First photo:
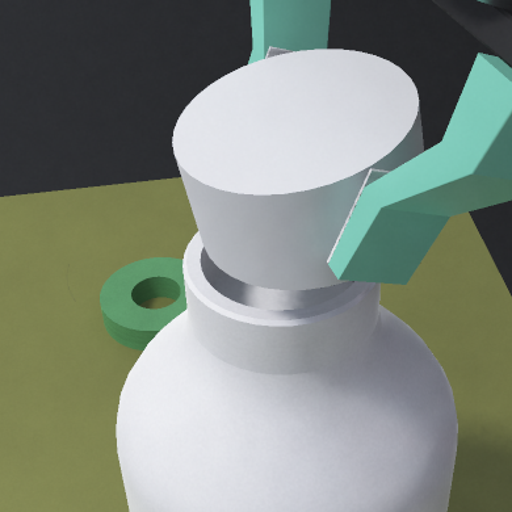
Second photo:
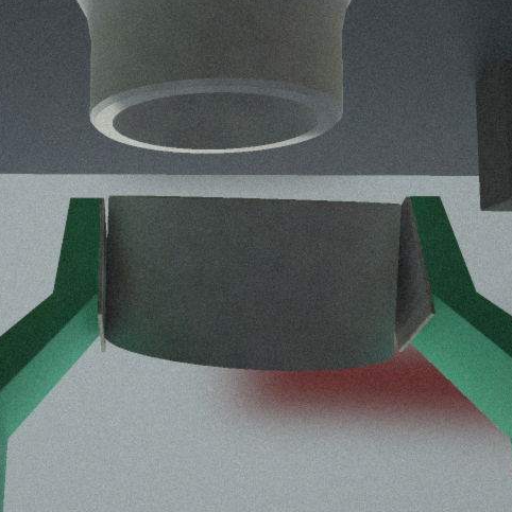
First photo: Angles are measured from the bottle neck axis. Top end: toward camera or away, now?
toward
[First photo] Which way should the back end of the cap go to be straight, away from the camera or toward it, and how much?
Away from the camera, 2.6 degrees.
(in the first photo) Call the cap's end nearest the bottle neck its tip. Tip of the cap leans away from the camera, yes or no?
Yes
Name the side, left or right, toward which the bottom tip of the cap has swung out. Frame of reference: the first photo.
right
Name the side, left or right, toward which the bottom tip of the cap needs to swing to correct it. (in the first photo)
left
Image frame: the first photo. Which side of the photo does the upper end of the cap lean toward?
The left.
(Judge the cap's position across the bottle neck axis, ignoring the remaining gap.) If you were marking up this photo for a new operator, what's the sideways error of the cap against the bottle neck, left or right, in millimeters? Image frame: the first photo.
Right, 6.9 mm
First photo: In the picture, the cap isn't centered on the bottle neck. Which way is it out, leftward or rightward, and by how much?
Rightward, 6.9 mm
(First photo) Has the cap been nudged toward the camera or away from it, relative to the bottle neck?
Toward it
